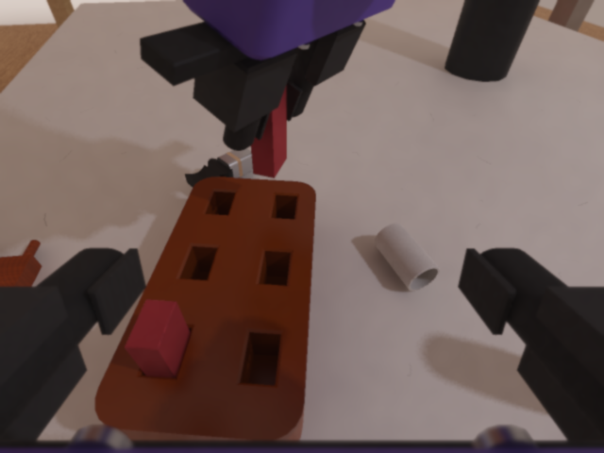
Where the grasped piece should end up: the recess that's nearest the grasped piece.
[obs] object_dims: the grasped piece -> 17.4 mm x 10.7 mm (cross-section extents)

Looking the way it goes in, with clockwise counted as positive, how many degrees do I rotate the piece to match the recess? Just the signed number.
-14
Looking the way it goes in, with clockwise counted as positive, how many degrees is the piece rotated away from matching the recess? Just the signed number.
+14
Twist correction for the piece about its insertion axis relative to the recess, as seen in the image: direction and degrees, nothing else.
counterclockwise 14°
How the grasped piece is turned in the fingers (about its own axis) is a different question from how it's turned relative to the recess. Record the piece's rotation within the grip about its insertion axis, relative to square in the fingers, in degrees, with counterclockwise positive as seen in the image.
+17°
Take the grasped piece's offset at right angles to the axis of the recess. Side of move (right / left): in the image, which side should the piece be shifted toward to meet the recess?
Right
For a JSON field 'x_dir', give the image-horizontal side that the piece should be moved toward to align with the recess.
right
